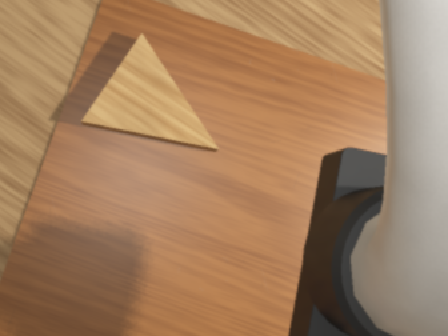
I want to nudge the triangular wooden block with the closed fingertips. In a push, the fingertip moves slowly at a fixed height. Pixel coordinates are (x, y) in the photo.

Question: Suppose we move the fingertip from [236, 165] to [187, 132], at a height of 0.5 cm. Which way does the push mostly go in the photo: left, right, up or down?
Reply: left

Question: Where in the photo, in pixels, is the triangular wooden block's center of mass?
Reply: [146, 103]

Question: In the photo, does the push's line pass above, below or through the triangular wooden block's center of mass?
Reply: Through it

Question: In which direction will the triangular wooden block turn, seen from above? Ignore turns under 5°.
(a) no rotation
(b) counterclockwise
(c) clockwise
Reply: a
